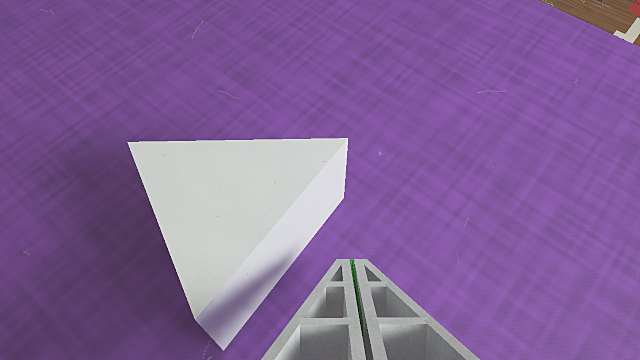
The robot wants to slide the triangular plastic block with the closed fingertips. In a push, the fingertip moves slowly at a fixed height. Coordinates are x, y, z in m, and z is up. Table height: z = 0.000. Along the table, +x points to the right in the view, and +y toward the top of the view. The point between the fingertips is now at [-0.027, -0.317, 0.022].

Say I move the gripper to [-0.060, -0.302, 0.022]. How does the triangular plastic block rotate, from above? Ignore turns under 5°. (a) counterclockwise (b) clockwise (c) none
c
